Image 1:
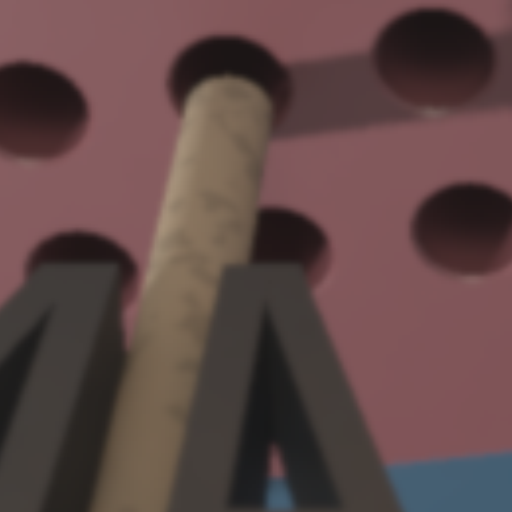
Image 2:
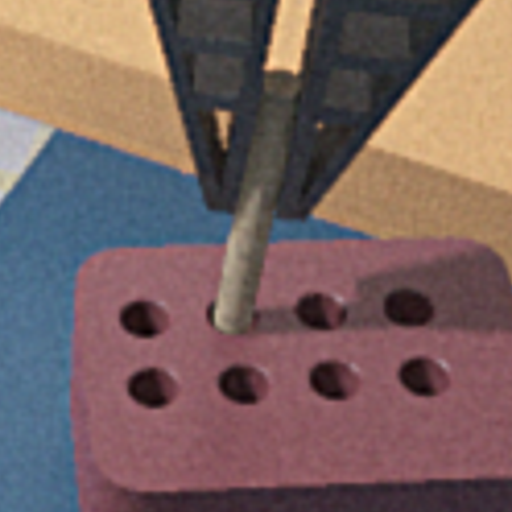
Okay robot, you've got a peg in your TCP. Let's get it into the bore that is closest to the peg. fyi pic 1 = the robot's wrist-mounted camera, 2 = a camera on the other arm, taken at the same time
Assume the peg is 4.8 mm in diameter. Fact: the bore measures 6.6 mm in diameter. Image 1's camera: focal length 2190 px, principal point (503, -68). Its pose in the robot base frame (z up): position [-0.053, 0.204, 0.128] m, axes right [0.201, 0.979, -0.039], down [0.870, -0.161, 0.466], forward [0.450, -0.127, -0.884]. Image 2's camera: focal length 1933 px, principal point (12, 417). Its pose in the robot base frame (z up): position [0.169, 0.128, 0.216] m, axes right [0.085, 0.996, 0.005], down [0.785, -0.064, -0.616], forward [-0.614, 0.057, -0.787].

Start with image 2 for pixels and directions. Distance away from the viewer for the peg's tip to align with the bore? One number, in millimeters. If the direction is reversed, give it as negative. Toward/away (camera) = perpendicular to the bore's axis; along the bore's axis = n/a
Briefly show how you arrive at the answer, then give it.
Image 2: tip at (232, 321), bore at (233, 314)
Image 1: tip at (230, 111), bore at (230, 88)
Let g be the gap along the axis, d the offset away from image 2's camera, and s the offset to the right in image 2
s ≈ 0.0 mm
In image 2 it looks -0.9 mm out along the axis: 0.66 g + 0.75 d = -0.9
In image 1 it looks 1.3 mm out along the axis: 0.55 g - 0.82 d - 0.19 s = 1.3
Solving: g = 0.2 mm, d = -1.4 mm
Final answer: +1.4
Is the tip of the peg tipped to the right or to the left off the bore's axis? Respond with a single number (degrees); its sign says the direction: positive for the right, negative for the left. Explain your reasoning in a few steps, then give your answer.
Tip at (232, 321)
30 mm back along its center line: (266, 156)
If it were straight, that would be at (256, 154)
The difference has a component of 9.9 px to the right
At about 8.53 px/mm, that's 9.9 / 8.53 = 1.2 mm
Its rear end leans asin(1.2 / 30) = 2° that way, so its tip points to the left
Final answer: -2
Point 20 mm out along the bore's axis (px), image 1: (167, 310)
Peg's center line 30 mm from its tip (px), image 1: (154, 482)
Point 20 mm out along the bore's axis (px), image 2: (248, 207)
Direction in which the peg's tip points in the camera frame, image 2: [-0.04, 0.61, 0.79]
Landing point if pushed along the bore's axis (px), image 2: (232, 322)
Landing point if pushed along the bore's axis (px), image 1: (230, 109)
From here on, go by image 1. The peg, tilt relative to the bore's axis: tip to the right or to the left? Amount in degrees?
Left, 2 deg
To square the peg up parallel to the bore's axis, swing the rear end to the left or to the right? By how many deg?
Left, 2 deg
